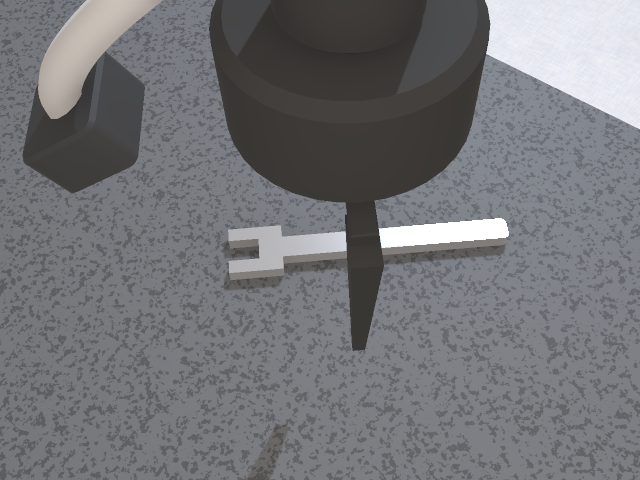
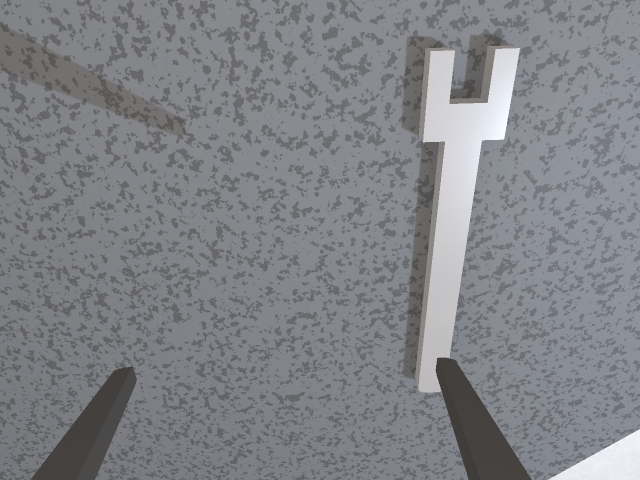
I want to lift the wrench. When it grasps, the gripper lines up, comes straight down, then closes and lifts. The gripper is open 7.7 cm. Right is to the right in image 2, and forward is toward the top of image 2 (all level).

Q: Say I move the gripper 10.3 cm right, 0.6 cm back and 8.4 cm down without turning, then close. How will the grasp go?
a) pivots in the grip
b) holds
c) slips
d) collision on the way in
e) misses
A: d

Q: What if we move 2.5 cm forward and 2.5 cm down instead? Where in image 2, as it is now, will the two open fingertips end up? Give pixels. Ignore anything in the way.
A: [147, 240] and [426, 231]

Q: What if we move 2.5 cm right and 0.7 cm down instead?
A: [235, 351] and [520, 343]

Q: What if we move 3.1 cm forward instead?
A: [106, 271] and [454, 260]

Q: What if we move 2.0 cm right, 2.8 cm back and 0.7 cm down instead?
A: [228, 423] and [485, 415]
